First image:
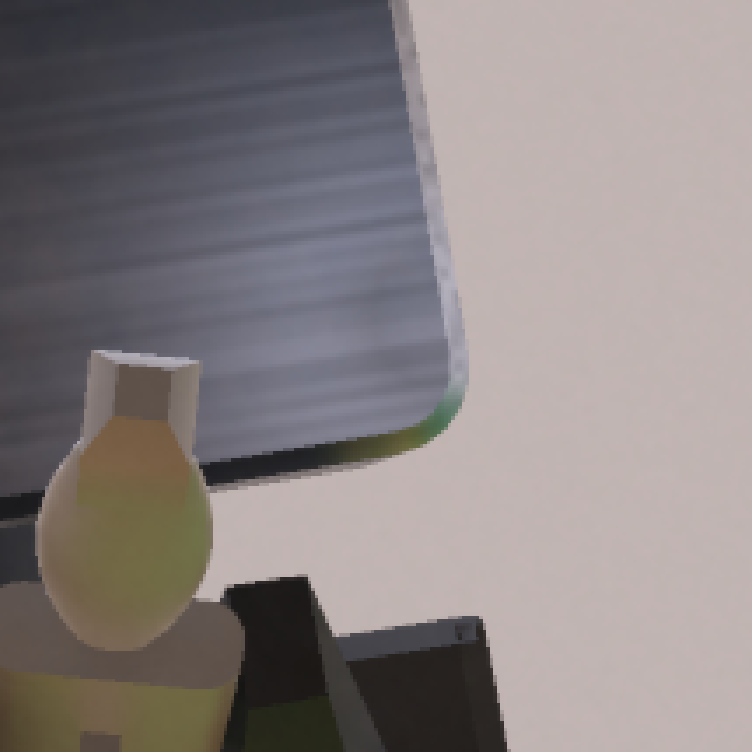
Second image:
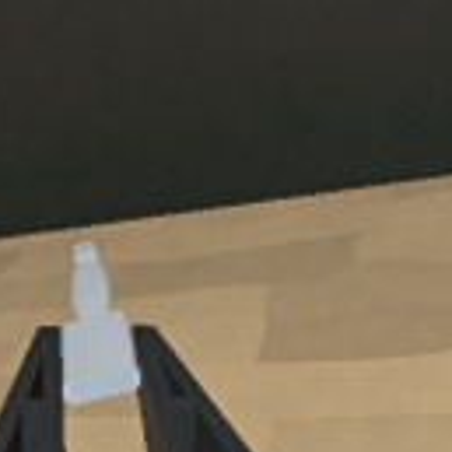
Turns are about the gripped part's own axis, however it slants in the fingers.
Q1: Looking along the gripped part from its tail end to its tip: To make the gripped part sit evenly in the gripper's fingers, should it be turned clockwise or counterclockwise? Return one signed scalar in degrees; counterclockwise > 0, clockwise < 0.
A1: -15

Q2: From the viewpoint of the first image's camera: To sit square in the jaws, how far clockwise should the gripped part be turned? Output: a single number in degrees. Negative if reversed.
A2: -15
